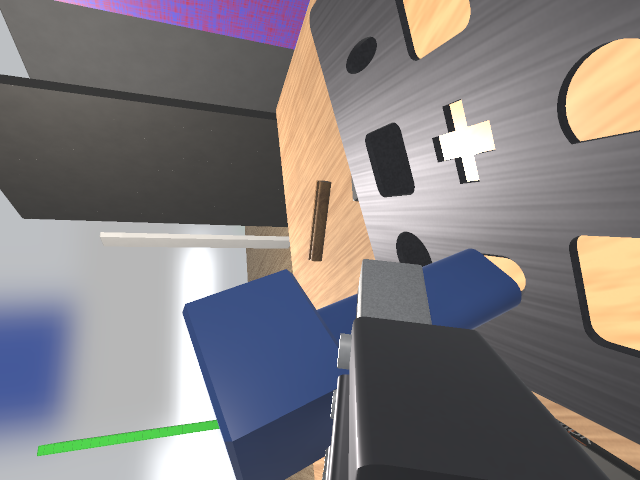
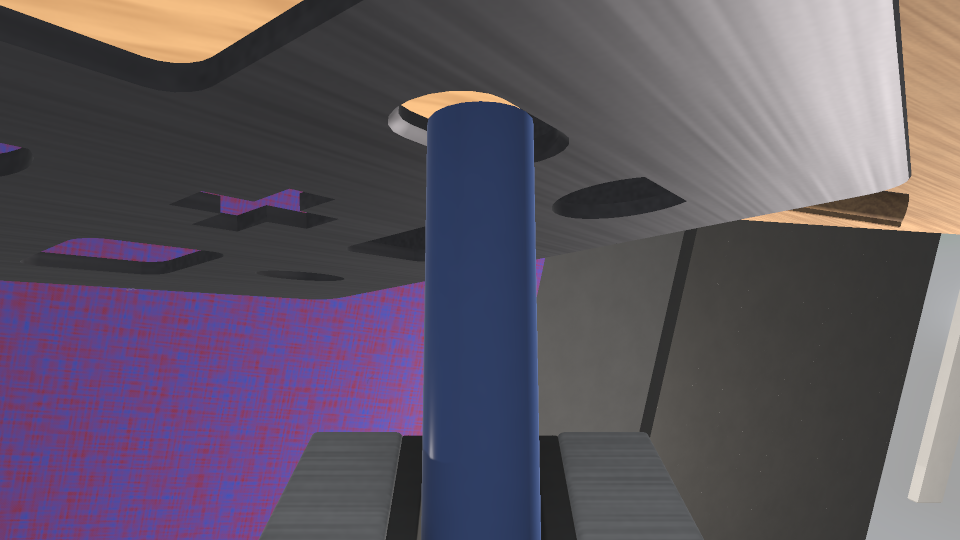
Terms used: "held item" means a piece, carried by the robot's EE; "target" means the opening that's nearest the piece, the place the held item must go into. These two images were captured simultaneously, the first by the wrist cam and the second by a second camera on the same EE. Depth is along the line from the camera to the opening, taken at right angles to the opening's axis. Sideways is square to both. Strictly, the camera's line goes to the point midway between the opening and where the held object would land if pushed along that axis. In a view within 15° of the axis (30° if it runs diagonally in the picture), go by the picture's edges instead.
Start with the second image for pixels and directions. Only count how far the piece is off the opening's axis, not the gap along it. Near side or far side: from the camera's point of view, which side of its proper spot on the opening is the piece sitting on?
Near side
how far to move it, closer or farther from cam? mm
farther, 1.1 mm
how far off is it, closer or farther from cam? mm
closer, 1.1 mm
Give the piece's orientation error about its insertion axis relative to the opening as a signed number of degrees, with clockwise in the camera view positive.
36°
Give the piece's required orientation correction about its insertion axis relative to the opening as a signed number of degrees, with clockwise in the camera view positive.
-36°
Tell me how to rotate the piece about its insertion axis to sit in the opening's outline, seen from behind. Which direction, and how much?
Counterclockwise, 36 degrees
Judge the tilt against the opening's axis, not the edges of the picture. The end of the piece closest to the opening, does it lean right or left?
It leans right.
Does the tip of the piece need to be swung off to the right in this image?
No.
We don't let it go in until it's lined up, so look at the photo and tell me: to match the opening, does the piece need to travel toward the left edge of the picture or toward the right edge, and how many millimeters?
Toward the right edge, 0.6 mm
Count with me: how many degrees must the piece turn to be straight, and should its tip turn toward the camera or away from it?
2 degrees, toward the camera.
